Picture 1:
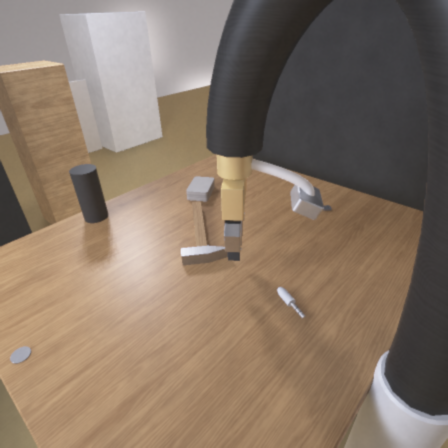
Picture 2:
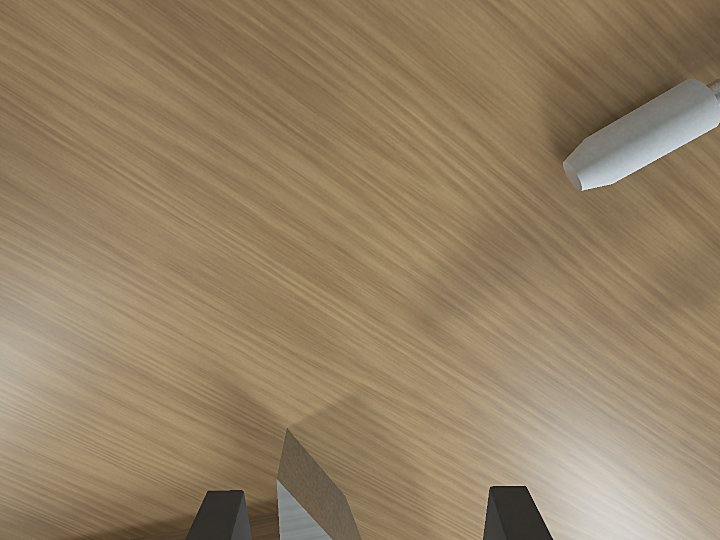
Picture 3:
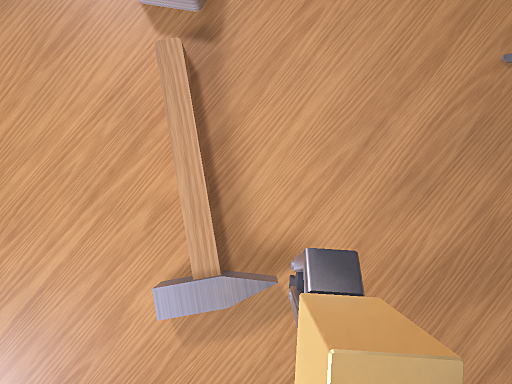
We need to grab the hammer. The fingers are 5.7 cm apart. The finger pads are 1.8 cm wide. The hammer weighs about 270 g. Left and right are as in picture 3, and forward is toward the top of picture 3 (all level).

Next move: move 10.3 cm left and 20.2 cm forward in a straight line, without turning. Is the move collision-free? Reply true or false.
true
